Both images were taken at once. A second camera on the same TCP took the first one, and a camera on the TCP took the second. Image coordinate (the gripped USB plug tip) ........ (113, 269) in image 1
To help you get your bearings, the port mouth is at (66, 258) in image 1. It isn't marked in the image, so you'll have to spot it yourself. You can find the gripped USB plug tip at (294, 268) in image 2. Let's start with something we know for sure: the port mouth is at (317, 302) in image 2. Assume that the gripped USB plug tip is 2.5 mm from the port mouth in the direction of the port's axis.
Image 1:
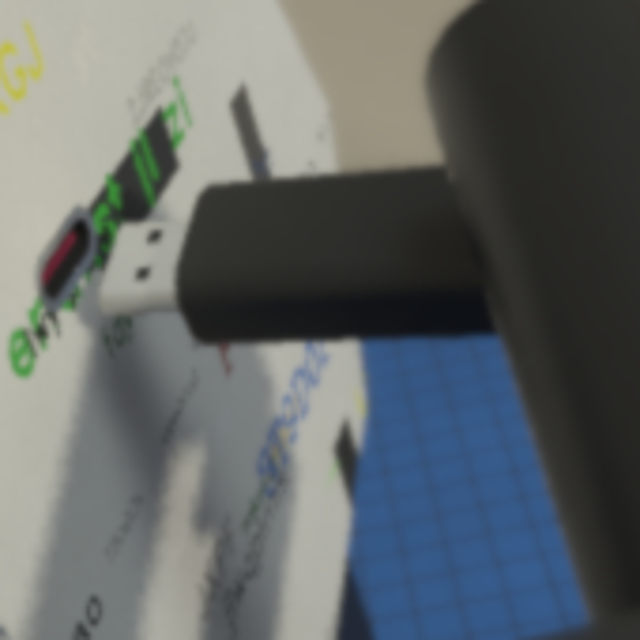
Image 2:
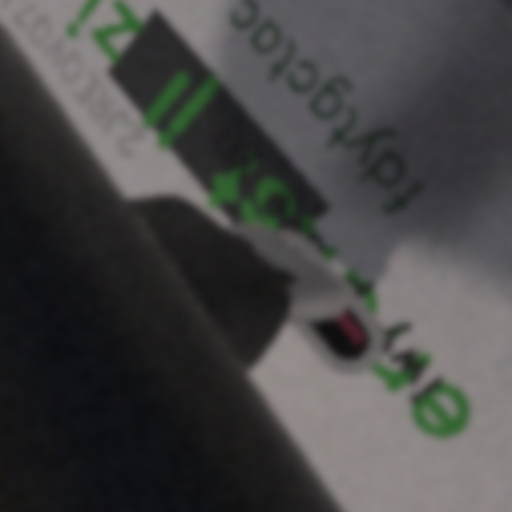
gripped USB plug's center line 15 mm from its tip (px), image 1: (308, 257)
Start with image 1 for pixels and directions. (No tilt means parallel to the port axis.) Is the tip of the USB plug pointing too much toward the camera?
Yes
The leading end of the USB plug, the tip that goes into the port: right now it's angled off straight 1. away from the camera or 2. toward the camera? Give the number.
2
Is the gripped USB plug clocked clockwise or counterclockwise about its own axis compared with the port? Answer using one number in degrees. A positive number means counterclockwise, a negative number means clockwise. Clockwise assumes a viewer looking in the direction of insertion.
14
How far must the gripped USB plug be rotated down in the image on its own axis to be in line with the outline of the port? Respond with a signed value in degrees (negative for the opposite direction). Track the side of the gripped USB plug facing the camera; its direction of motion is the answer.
-14
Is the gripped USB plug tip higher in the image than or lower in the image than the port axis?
lower
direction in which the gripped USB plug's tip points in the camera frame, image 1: [-0.89, 0.04, 0.44]
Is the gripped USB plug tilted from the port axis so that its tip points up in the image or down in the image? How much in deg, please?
1 degree up
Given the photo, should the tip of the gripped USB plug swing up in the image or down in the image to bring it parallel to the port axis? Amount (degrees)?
1 degree down
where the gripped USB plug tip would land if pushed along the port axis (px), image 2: (325, 262)
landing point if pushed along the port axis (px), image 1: (83, 271)
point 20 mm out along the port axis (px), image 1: (326, 236)
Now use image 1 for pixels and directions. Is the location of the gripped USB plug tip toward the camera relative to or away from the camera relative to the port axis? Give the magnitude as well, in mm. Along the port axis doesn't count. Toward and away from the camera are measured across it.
2 mm away
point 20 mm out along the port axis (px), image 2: (61, 358)
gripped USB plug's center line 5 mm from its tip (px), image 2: (232, 277)
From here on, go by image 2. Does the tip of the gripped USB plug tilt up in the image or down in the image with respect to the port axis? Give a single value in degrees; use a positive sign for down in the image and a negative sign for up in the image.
3
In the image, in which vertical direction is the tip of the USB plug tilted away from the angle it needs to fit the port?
Down
